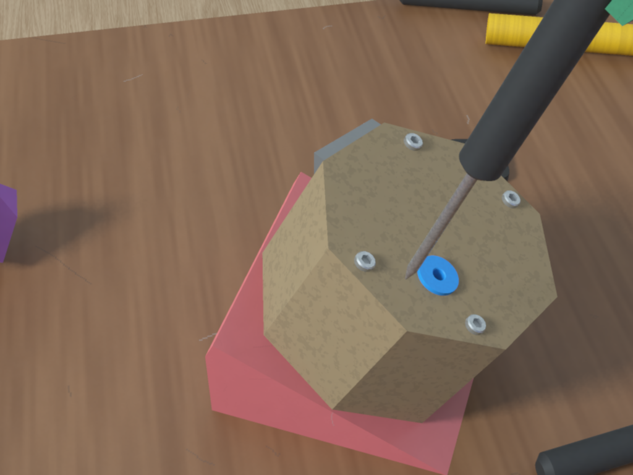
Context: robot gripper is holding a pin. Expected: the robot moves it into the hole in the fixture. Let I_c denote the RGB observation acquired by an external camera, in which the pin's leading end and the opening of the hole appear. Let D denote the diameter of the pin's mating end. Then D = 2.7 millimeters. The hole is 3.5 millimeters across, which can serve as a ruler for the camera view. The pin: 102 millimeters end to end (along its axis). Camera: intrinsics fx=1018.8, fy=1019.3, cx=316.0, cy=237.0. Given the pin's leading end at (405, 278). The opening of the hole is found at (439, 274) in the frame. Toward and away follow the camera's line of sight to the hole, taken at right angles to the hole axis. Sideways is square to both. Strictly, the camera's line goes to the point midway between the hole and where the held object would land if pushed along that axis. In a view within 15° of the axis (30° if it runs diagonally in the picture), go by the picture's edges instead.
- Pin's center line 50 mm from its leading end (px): (501, 131)
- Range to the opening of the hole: 26.9 cm
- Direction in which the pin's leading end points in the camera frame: [-0.33, 0.63, 0.70]
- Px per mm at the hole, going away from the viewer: 2.7
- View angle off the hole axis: 45.2 deg
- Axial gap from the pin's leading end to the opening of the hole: 12.2 mm
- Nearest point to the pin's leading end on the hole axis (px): (462, 248)
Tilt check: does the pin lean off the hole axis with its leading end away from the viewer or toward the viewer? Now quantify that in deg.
Toward, 1.8 deg
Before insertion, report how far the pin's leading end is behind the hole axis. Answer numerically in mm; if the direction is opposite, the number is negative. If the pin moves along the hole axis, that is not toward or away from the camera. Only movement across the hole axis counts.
-21.1
